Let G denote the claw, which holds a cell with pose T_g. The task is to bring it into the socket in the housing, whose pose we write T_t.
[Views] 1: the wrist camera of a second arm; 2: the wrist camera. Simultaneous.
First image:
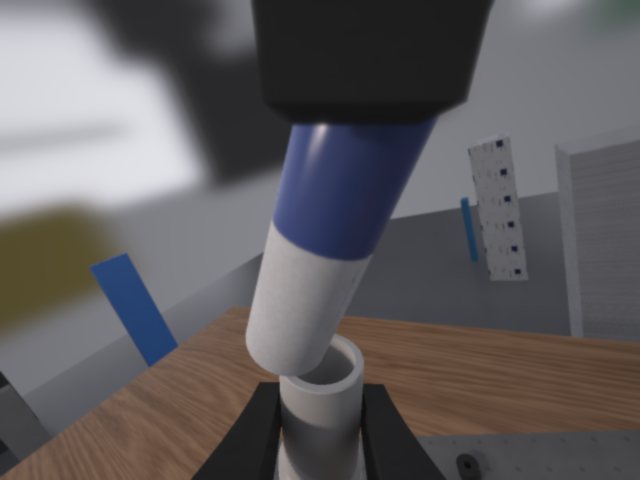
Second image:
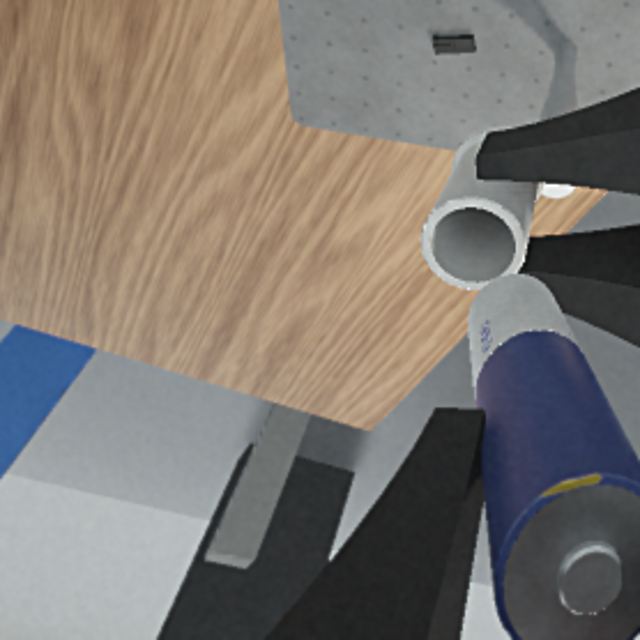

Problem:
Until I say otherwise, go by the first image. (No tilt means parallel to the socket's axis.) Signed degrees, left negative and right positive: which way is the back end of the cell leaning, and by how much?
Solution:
+15.4°
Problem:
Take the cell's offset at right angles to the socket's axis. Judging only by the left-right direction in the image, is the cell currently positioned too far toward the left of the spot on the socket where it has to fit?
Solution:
Yes
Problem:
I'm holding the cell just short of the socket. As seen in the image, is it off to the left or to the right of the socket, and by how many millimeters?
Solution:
To the left, 8.7 mm
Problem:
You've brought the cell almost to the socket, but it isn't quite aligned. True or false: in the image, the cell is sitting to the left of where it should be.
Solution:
True
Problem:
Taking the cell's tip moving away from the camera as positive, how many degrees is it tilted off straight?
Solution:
15.4°
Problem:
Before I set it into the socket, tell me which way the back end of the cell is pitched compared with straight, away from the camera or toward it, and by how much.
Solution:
Toward the camera by 15.4°
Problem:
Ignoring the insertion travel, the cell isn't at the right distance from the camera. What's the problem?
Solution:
It's too close to the camera.
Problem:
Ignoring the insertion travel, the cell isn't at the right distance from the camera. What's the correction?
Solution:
Move it farther from the camera.
